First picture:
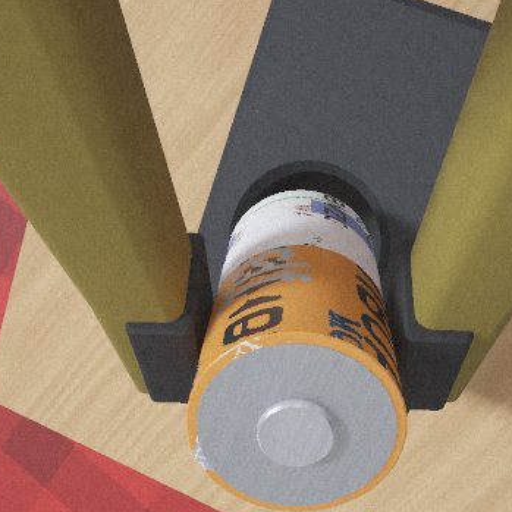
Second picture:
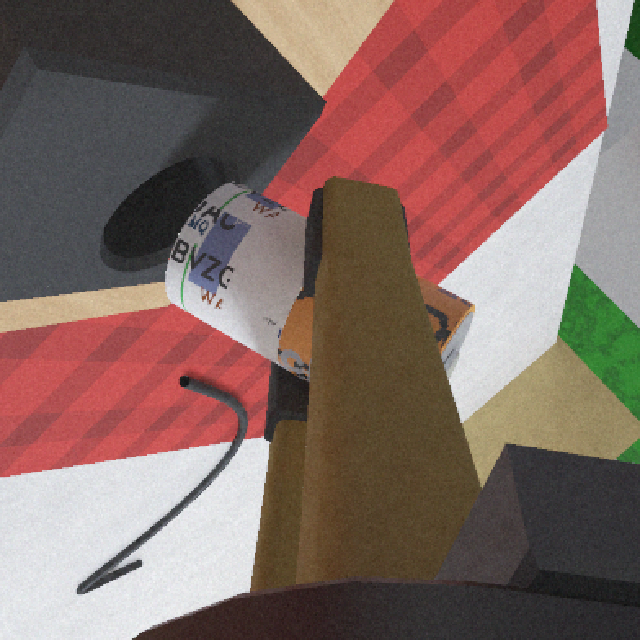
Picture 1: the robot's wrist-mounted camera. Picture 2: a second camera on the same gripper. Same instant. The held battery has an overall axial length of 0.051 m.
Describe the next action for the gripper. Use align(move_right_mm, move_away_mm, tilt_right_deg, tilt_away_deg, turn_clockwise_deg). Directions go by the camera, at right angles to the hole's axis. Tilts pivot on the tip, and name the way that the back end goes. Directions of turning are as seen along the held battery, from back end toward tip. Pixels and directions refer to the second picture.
align(-2.0, -0.3, -21, 1, 0)
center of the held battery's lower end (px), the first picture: (300,259)
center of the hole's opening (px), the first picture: (307,244)
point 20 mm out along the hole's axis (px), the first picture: (279,256)
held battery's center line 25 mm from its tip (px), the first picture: (298,327)
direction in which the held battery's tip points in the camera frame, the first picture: [0.03, -0.47, 0.88]
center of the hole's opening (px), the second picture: (172,215)
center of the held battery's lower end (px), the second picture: (208,243)
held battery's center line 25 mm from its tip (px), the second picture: (319,304)
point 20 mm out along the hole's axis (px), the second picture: (231,291)
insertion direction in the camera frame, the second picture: [-0.61, -0.71, 0.34]
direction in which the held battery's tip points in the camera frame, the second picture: [-0.85, -0.44, 0.29]
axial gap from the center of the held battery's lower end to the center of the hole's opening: 9.2 mm
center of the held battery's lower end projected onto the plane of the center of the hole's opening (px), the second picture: (181,210)
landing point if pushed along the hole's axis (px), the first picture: (312,254)

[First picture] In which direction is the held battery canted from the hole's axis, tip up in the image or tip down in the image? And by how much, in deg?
up, 16°

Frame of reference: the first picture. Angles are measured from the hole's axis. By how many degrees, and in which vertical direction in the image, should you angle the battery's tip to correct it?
16° down
